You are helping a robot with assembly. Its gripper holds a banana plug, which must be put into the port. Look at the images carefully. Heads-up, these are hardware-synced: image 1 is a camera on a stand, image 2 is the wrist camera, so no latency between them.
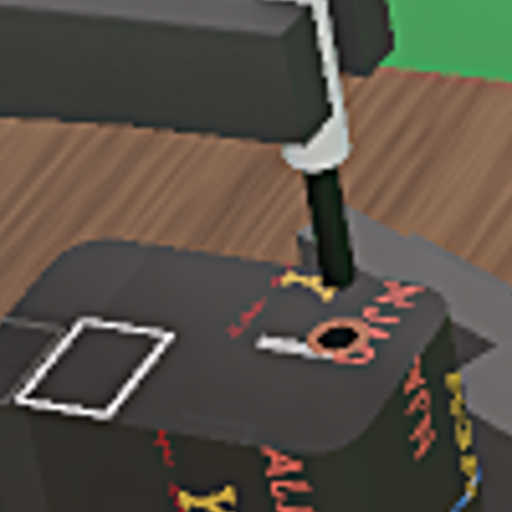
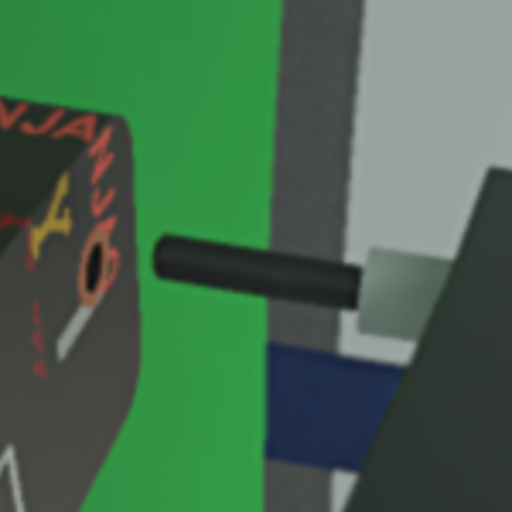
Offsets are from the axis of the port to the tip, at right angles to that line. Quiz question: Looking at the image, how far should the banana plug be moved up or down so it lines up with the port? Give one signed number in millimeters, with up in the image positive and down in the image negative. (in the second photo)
-2 mm

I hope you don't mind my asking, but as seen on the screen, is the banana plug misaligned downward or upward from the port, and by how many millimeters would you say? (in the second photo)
Upward, 2 mm

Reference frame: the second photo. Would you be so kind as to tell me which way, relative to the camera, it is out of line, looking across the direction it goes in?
Toward the camera

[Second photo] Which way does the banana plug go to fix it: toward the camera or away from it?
Away from the camera, 1 mm.
